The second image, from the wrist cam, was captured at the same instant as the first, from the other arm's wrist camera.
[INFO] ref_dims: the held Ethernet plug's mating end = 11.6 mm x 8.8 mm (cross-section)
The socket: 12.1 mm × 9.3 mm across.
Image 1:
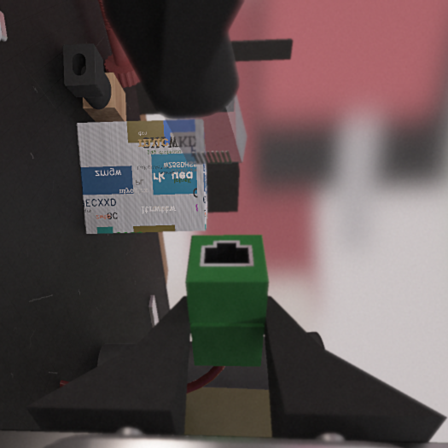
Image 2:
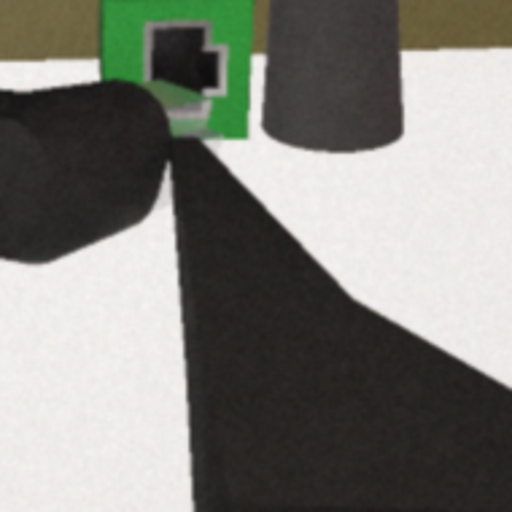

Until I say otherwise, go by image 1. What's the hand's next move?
Tilt the held Ethernet plug's tail end 13° right and 28° away from the camera, pivoting on its tip. Turn it 13° counterclockwise, as seen from its tail end. Move the held Ethernet plug 2 mm right and 3 mm away from the camera. Then push it straight in.
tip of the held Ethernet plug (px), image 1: (217, 151)
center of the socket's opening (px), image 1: (226, 255)
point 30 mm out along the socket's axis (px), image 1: (225, 147)
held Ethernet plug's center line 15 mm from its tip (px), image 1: (195, 94)
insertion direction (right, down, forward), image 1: [0.05, 0.78, 0.62]
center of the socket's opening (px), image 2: (177, 69)
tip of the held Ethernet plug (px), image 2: (173, 138)
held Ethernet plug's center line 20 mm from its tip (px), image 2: (92, 161)
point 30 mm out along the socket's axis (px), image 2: (201, 151)
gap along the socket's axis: 30 mm
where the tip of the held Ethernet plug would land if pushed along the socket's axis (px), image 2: (154, 58)
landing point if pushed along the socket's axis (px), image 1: (220, 263)
